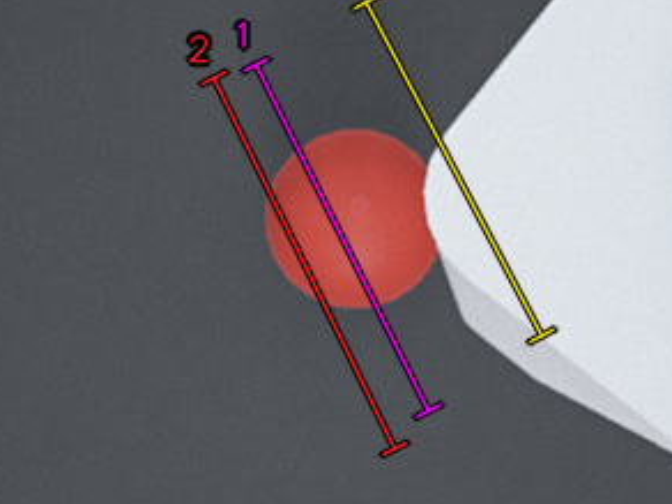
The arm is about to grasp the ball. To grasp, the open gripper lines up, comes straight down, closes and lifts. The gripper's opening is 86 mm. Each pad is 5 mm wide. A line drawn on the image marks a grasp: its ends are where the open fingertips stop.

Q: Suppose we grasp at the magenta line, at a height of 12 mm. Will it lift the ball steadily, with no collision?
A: Yes
